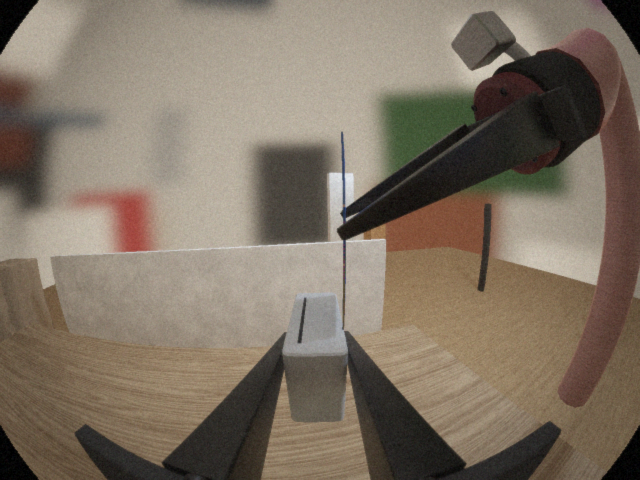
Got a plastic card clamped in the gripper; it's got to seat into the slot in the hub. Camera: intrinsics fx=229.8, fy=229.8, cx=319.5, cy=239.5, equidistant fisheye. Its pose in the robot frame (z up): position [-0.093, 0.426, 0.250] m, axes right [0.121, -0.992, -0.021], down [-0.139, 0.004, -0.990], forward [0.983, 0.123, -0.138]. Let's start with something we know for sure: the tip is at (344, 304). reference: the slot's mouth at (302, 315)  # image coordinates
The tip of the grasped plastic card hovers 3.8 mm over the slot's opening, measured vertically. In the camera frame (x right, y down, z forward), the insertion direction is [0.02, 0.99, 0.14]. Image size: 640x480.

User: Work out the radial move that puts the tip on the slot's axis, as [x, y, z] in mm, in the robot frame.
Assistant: [-8.5, 22.3, 0.0]

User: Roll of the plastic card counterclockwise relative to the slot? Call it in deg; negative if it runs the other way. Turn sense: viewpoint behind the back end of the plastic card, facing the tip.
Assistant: -7

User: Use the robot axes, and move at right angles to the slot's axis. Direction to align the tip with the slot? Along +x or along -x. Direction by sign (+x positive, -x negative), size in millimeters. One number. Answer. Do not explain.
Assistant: -8.5

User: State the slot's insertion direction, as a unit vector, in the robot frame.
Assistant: [0.00, 0.00, -1.00]

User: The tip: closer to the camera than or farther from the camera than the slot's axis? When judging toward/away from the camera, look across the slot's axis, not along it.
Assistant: Farther

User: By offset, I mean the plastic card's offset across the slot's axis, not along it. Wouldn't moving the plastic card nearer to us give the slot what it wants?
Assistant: Yes

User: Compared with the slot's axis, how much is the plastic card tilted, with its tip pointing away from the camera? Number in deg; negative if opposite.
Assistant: 2

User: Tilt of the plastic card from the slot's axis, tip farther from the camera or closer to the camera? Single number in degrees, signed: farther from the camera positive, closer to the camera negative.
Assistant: 2

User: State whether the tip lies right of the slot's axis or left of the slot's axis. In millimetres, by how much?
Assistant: 23.1 mm right

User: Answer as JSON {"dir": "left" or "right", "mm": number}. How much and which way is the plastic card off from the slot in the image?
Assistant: {"dir": "right", "mm": 23.1}

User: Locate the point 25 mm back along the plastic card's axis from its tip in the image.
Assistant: (344, 262)

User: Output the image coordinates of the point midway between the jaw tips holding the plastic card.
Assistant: (340, 223)

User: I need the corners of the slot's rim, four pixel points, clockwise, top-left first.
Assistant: (304, 297), (306, 297), (301, 342), (297, 342)

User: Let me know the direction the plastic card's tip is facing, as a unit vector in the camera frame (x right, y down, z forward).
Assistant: [0.02, 0.98, 0.17]

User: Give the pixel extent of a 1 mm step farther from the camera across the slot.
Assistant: 0.8

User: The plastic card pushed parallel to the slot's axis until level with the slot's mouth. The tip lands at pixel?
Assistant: (344, 310)

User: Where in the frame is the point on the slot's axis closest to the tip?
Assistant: (302, 309)
